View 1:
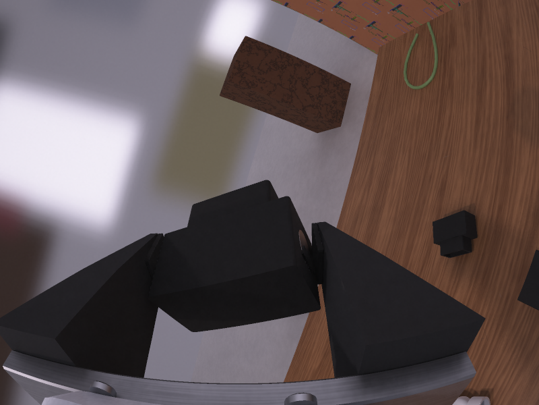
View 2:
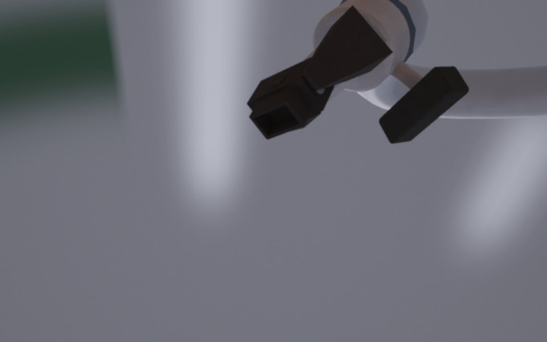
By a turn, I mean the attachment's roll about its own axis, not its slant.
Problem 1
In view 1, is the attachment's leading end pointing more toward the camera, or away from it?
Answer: Away
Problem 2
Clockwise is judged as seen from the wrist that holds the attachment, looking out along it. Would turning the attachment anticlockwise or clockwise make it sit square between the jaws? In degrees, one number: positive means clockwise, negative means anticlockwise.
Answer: 17
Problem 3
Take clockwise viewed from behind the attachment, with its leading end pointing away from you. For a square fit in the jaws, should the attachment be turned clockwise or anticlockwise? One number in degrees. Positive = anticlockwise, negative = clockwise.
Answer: -17
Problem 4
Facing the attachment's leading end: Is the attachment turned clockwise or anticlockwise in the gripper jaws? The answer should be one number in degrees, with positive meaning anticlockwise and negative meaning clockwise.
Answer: -17
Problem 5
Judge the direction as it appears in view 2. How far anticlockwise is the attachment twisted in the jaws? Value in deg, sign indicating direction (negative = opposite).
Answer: -17
